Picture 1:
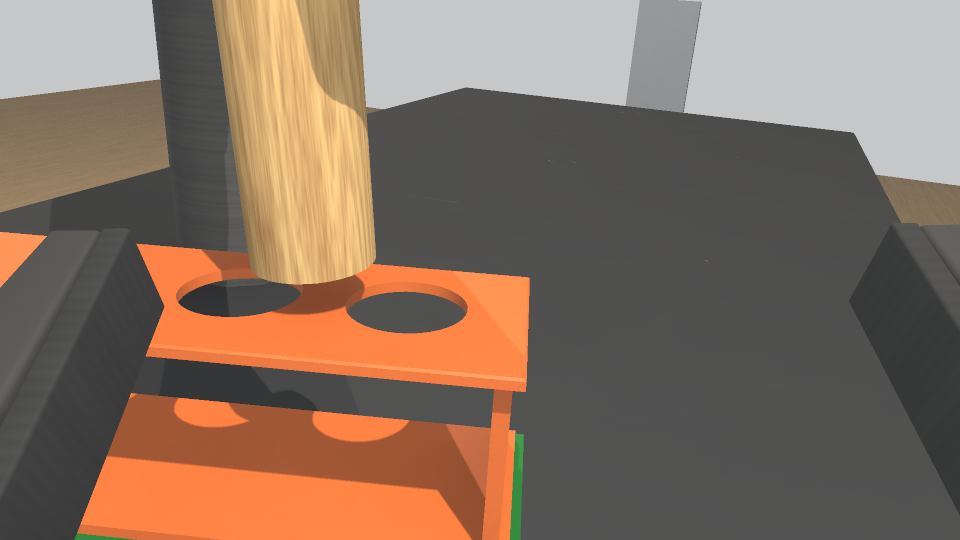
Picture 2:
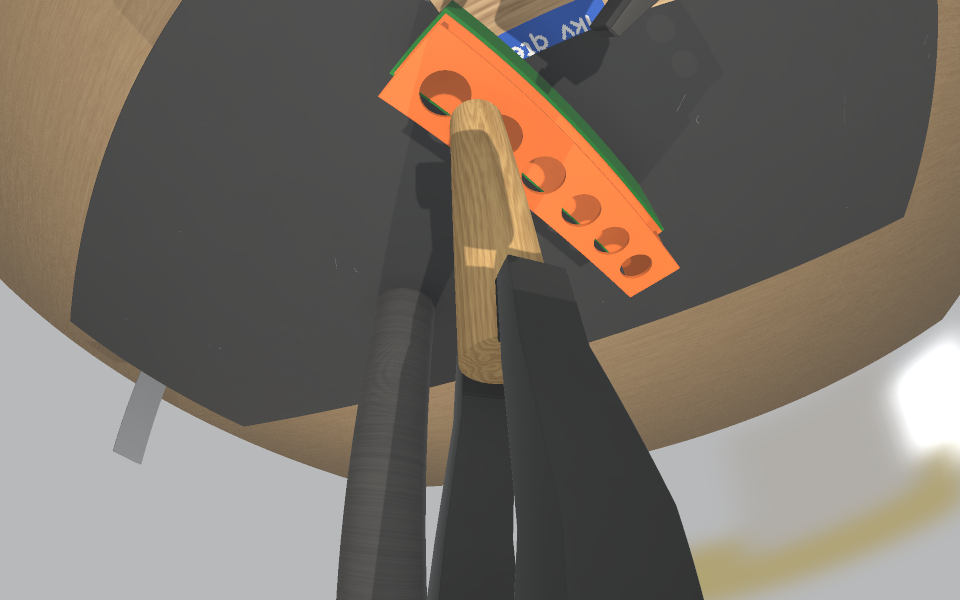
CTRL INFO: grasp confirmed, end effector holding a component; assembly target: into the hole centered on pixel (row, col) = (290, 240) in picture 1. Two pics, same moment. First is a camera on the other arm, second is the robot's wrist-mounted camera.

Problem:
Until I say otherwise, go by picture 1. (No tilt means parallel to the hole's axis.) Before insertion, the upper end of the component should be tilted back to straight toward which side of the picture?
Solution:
Right
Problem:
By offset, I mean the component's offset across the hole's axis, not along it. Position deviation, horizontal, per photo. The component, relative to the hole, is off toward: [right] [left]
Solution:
Right
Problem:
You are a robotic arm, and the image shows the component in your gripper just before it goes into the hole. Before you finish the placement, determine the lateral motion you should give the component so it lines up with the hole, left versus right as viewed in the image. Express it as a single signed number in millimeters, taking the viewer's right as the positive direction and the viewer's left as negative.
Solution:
-13.4 mm
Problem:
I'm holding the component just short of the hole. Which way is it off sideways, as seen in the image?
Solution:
Right.
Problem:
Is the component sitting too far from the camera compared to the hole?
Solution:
No
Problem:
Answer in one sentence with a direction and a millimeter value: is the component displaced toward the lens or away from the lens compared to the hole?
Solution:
It is displaced 6.0 mm toward the lens.
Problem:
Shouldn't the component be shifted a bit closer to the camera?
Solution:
No
